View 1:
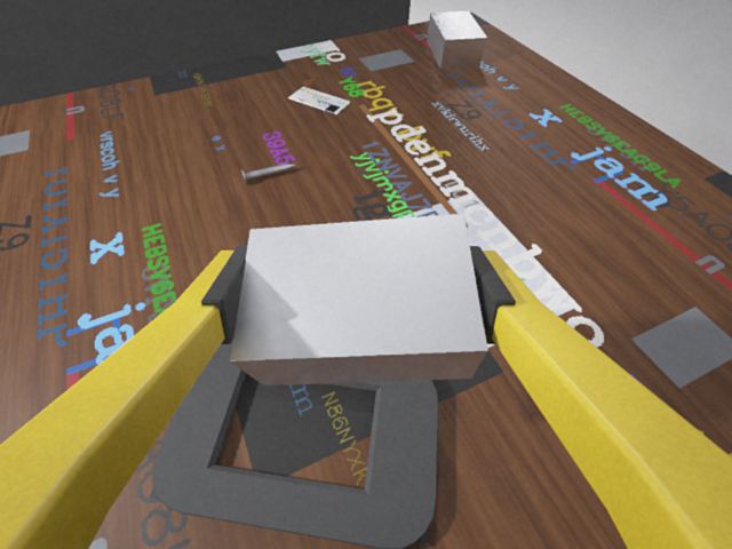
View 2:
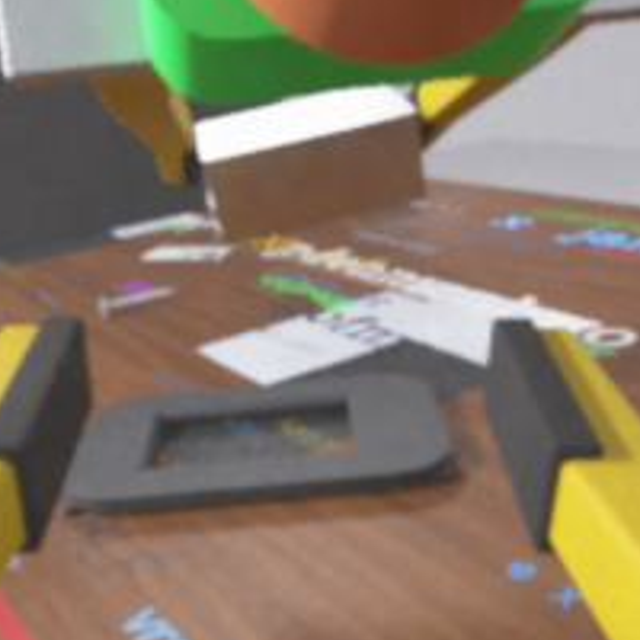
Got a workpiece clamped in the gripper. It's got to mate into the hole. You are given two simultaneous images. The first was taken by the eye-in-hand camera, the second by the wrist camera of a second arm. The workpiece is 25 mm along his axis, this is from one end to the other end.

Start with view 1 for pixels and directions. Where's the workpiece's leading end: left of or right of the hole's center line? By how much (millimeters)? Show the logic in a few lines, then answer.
Leading end at (364, 320), hole at (299, 424)
Gap along the axis ≈ 64.2 mm
Pushed straight in, it lands at (363, 392)
Its miss has a component of 68.7 px right
Scale that way ≈ 2.33 px/mm
Offset = 68.7 / 2.33 = 29.5 mm
Answer: 29.5 mm right

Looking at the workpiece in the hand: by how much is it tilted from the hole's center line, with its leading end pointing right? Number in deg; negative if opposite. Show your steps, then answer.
Leading end at (364, 320)
20 mm back along its center line: (356, 291)
If it were straight, that would be at (364, 282)
The difference has a component of 9.9 px left
At about 3.72 px/mm, that's 9.9 / 3.72 = 2.7 mm
Its back end leans asin(2.7 / 20) = 8° that way, so its leading end points right
Answer: 8

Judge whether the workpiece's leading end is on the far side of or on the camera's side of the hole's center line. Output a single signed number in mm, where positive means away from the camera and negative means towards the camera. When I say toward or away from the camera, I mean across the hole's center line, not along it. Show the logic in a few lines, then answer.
View 1: leading end at (364, 320), hole at (299, 424)
View 2: leading end at (312, 202), hole at (252, 428)
Let g be the gap along the axis, d the offset away from view 1's camera, and s the offset to the right in view 1
s ≈ 29.5 mm
In view 1 it looks 17.9 mm out along the axis: 0.3 g + 0.92 d - 0.27 s = 17.9
In view 2 it looks 64.8 mm out along the axis: 0.91 g + 0.4 d + 0.12 s = 64.8
Solving: g = 64.2 mm, d = 7.2 mm
Answer: 7.2

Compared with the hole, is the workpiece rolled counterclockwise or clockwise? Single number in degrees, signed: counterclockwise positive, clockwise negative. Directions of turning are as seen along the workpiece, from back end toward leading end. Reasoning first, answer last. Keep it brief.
Across its leading end, its midline runs from (270, 324) to (461, 315)
Matched to the hole, that would run from (273, 312) to (462, 328)
So it's rolled about 8° counterclockwise
Answer: 8

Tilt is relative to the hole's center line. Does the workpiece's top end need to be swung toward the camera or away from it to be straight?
The top end needs to be swung away from the camera.
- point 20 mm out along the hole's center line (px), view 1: (292, 409)
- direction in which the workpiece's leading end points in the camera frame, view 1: [0.11, 0.48, 0.87]
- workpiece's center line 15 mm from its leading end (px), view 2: (304, 153)
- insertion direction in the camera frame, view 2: [0.10, 0.92, 0.38]
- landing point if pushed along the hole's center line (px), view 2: (330, 398)

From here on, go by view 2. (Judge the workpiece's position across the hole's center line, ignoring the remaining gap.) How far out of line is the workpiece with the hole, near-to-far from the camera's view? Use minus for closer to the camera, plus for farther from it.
+16.5 mm

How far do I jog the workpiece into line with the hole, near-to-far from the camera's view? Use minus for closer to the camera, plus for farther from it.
-16.5 mm

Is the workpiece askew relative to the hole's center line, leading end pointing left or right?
right

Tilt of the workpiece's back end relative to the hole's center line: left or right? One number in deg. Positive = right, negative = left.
-5

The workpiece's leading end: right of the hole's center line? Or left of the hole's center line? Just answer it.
right

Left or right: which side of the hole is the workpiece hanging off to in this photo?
right
